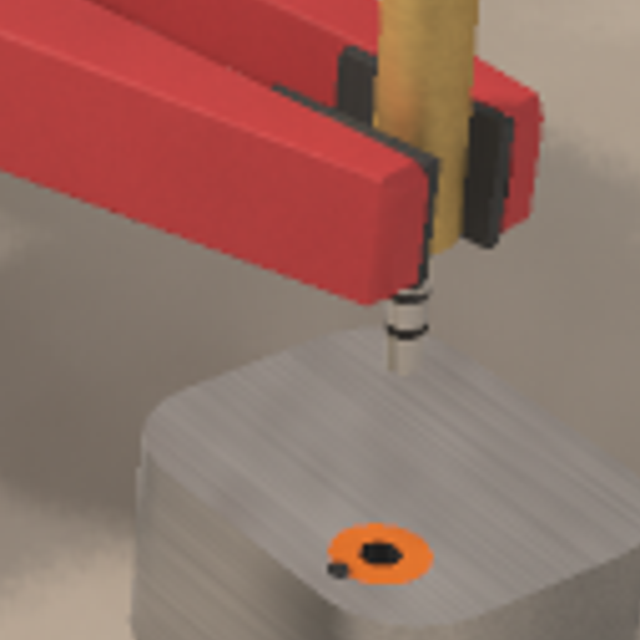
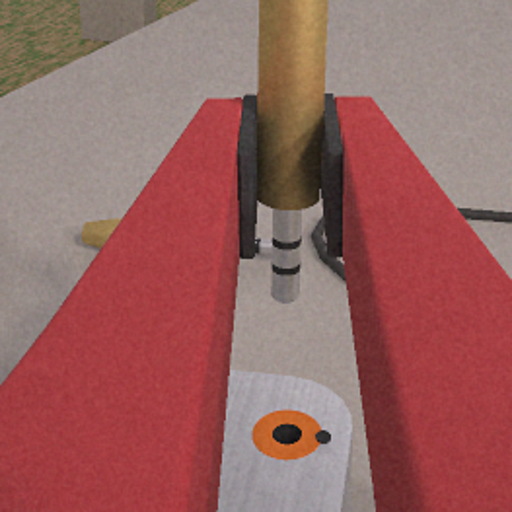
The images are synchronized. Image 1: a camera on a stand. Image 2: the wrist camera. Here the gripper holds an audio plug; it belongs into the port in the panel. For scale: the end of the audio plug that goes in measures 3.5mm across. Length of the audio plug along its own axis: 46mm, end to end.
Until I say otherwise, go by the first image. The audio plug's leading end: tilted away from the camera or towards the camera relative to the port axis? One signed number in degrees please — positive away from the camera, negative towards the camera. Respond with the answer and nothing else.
1

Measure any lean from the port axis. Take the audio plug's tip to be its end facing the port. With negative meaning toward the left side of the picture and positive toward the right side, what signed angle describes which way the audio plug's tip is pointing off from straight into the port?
+2°

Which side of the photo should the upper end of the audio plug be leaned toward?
The right.
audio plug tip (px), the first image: [402, 368]
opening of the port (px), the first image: [380, 554]
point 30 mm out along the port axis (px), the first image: [414, 271]
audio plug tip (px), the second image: [284, 297]
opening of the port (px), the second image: [287, 434]
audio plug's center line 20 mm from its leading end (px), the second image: [289, 148]
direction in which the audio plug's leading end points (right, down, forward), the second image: [-0.02, 0.96, 0.29]
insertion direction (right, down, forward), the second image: [0.01, 0.96, 0.27]
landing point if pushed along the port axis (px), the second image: [286, 434]
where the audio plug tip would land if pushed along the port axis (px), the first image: [380, 554]

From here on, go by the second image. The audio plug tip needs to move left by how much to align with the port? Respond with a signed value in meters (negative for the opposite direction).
-0.0001
